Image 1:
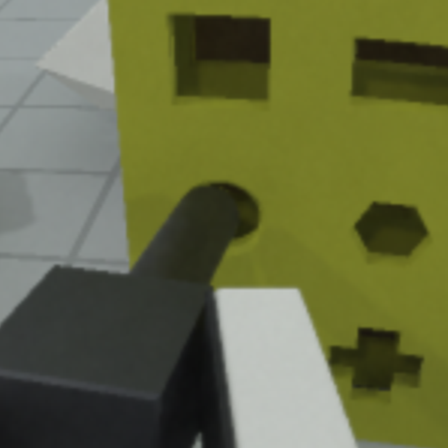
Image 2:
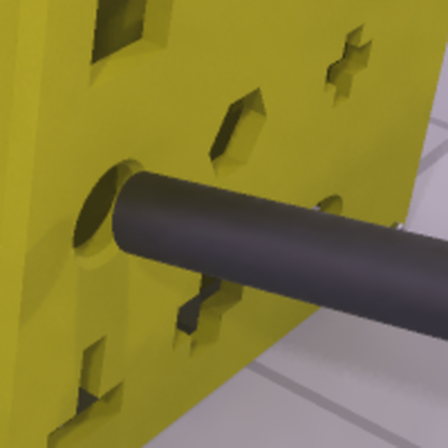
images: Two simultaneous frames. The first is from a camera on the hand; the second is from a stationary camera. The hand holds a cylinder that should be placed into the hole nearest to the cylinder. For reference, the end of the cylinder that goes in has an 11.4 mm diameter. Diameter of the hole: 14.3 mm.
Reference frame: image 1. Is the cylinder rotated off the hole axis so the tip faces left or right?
Right

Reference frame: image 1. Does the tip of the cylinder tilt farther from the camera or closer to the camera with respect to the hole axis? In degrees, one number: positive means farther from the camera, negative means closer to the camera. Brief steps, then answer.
Tip at (207, 216)
50 mm back along its center line: (139, 330)
If it were straight, that would be at (141, 400)
The difference has a component of 59.0 px closer to the camera
At about 5.38 px/mm, that's 59.0 / 5.38 = 11.0 mm
Its back end leans asin(11.0 / 50) = 13° that way, so its tip points farther from the camera
So: 13

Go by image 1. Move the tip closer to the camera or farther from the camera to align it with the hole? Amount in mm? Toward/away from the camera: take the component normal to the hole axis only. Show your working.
Image 1: tip at (207, 216), hole at (222, 219)
Image 2: tip at (137, 212), hole at (110, 214)
Let g be the gap along the axis, d the offset away from image 1's camera, and s the offset to the right in image 1
s ≈ -2.6 mm
In image 1 it looks 0.3 mm out along the axis: 0.54 g + 0.84 d + 0.01 s = 0.3
In image 2 it looks 3.1 mm out along the axis: 0.88 g + 0.17 d + 0.43 s = 3.1
Solving: g = 5.4 mm, d = -3.1 mm
So: Farther, 3.1 mm

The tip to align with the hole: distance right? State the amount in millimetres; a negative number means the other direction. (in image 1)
2.6
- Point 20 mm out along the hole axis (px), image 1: (201, 279)
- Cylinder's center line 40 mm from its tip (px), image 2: (409, 280)
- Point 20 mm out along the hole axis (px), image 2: (230, 276)
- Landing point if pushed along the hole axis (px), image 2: (106, 196)
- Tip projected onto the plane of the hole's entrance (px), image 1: (213, 201)
